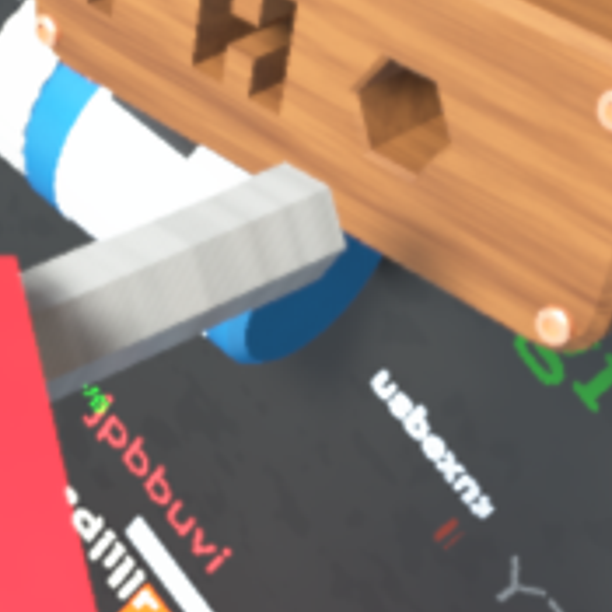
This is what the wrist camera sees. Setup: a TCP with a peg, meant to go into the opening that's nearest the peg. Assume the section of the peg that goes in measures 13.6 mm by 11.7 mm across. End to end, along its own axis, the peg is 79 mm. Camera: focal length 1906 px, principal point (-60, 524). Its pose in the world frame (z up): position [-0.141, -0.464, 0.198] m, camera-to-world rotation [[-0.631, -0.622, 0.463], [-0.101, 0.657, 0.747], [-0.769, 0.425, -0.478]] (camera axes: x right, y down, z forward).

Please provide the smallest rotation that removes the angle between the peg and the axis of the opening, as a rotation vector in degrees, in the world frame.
[0, -4, 0]
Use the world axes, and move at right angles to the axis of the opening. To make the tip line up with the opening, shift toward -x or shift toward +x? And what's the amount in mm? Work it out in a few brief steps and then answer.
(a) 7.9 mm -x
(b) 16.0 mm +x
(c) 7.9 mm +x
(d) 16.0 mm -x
Move toward the bottom of the picture ≈ -5.5 mm, along [-0.81, 0.59, 0.00]
Move away from the viewer ≈ 5.9 mm, along [0.59, 0.81, 0.00]
x: -5.5 × -0.81 + 5.9 × 0.59 = 7.9 mm
Final answer: c
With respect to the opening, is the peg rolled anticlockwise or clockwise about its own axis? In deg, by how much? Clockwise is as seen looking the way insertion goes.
Anticlockwise, 4°
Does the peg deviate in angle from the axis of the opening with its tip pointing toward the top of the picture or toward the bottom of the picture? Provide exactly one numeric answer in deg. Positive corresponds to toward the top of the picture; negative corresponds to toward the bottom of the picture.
-3
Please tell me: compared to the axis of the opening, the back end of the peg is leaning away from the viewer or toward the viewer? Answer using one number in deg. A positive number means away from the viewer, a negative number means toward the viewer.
2
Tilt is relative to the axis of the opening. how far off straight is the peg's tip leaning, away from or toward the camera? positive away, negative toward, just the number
-2°
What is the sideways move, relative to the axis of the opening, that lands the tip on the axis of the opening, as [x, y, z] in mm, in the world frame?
[7.9, 1.5, 0.0]
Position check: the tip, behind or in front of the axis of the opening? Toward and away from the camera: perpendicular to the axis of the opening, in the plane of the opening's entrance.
In front
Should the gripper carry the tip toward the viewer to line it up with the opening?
No
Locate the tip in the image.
(301, 221)
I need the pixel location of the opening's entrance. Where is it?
(398, 119)
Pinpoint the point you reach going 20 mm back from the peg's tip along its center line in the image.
(165, 281)
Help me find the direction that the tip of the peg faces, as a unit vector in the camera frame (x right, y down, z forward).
[0.81, -0.39, 0.45]
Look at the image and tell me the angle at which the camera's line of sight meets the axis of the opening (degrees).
44°
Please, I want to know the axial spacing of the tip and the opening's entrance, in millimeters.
26.2 mm
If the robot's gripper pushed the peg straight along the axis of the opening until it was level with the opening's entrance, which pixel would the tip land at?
(452, 144)
